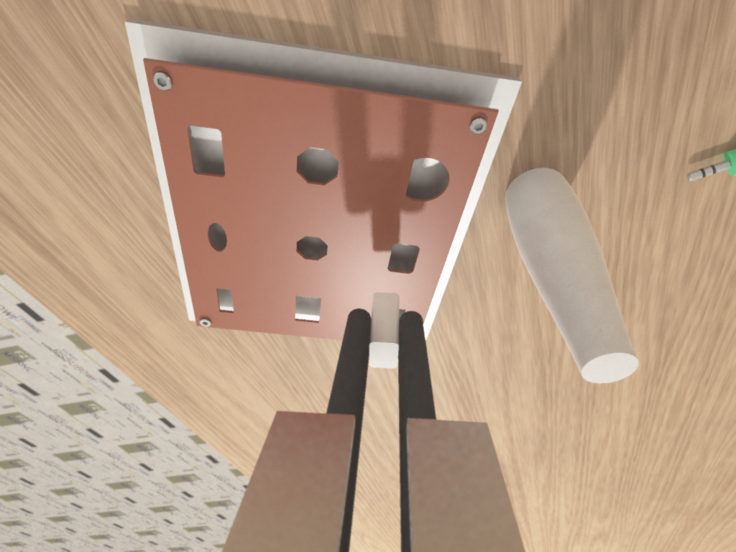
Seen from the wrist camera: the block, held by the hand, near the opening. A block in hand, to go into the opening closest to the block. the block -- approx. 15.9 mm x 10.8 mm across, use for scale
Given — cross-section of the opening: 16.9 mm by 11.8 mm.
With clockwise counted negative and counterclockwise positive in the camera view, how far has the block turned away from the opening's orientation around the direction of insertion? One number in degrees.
+8°
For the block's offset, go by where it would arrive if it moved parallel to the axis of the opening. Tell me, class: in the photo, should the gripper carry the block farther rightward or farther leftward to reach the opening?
It should carry it farther rightward.
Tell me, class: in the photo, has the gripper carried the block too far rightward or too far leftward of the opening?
It has carried it too far leftward.
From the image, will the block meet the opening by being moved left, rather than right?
No
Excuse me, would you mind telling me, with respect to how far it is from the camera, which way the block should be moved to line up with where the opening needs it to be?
Nearer the camera
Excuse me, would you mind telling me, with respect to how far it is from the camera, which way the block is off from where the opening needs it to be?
Too far from the camera
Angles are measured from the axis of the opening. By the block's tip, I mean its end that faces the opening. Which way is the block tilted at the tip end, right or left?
Right
